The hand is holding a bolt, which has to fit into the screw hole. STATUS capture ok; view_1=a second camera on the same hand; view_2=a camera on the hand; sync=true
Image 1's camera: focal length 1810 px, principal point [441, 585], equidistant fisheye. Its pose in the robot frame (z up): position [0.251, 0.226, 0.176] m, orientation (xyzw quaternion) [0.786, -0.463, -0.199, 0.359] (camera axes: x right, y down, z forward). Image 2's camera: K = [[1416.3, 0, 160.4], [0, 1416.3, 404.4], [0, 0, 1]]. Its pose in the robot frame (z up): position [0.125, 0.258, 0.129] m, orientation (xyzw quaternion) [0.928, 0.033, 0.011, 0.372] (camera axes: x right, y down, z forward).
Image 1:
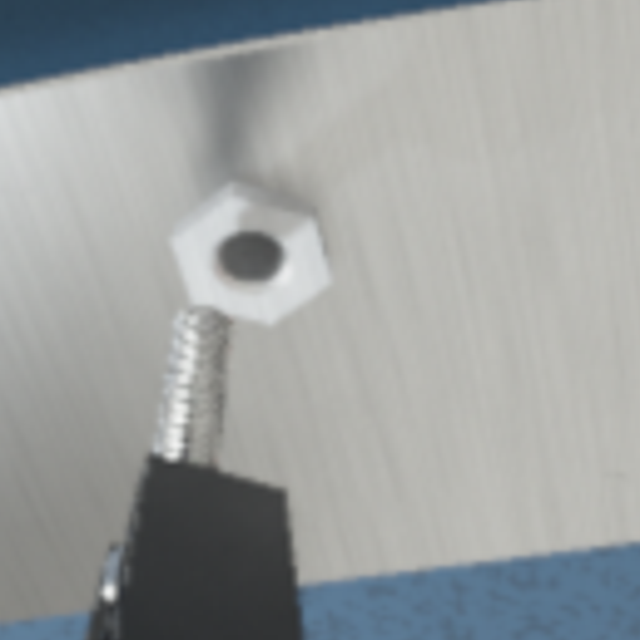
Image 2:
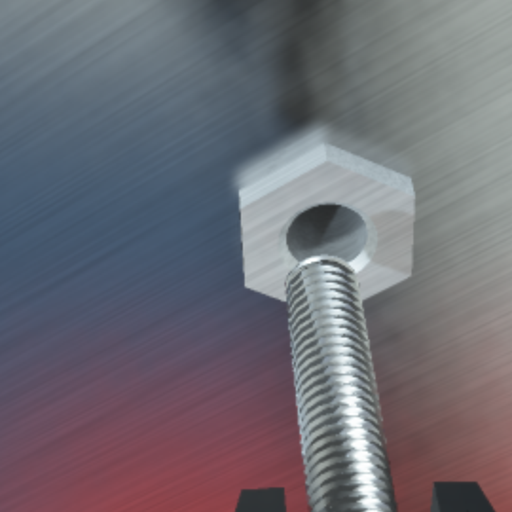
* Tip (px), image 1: [205, 325]
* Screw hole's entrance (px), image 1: [251, 262]
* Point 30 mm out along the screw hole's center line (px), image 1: [233, 467]
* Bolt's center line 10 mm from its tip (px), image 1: [195, 392]
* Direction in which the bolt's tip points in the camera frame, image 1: [0.00, -0.74, 0.67]
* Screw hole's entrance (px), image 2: [327, 242]
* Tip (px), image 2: [321, 283]
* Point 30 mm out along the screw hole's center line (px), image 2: [361, 498]
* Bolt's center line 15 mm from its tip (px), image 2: [338, 410]
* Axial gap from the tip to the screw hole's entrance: 10.1 mm
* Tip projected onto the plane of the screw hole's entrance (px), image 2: [312, 208]
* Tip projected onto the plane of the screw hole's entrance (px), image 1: [213, 262]
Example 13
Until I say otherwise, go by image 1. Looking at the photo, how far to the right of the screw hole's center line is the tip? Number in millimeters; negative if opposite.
-3.9
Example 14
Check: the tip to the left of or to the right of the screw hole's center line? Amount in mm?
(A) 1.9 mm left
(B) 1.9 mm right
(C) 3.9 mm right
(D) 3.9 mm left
D
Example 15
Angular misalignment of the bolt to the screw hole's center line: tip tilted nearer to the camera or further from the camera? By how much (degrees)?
1° further
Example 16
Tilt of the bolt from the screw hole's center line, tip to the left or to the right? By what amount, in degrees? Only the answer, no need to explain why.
1° right
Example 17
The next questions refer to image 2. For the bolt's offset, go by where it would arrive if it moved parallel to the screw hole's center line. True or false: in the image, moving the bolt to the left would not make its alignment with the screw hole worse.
False
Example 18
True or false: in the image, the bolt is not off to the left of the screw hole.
False
